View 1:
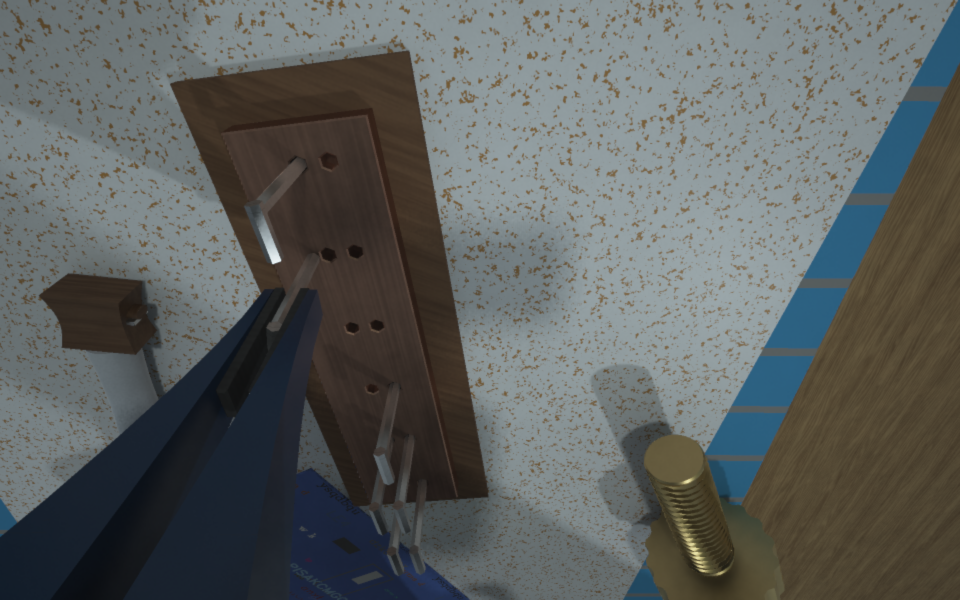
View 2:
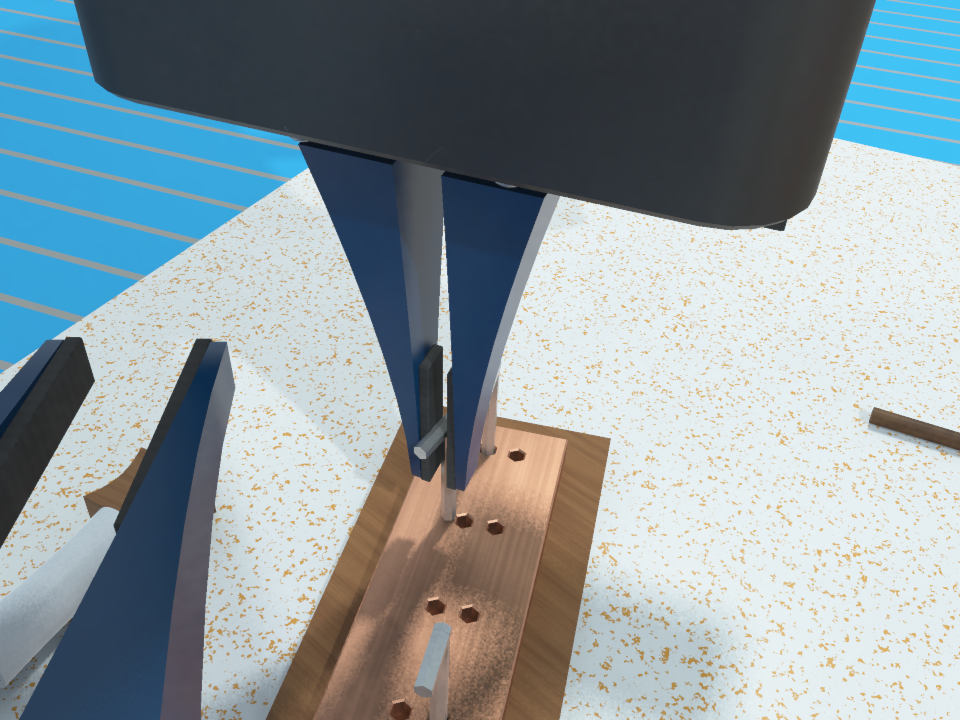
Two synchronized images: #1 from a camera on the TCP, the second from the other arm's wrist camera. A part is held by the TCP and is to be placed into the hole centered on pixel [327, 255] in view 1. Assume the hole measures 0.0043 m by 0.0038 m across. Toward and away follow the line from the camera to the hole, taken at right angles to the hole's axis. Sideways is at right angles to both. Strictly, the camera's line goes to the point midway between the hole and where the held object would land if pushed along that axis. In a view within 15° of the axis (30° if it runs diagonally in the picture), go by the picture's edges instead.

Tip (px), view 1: (313, 257)
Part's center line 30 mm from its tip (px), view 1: (277, 327)
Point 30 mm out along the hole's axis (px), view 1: (293, 320)
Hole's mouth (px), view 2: (464, 520)
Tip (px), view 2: (448, 515)
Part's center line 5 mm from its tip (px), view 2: (448, 502)
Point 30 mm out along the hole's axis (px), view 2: (468, 429)
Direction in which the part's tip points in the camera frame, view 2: [-0.03, 0.76, 0.65]
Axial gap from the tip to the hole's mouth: 0.5 mm
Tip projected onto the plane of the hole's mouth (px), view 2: (448, 517)
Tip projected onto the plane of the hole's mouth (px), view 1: (314, 256)
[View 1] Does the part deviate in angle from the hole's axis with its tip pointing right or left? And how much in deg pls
Left, 1°
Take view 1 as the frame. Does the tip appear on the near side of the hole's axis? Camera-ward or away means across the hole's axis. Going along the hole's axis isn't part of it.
No
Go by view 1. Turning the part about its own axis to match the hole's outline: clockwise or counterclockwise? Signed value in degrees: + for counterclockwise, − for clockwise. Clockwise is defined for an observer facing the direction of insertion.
19
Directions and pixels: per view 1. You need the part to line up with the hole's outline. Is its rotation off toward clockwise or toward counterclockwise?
It's off toward clockwise.
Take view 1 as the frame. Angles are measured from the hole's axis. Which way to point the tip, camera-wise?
Away from the camera.
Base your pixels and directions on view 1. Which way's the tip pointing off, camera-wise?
Toward the camera.
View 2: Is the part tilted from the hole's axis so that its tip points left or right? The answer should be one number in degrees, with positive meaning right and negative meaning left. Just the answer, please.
1
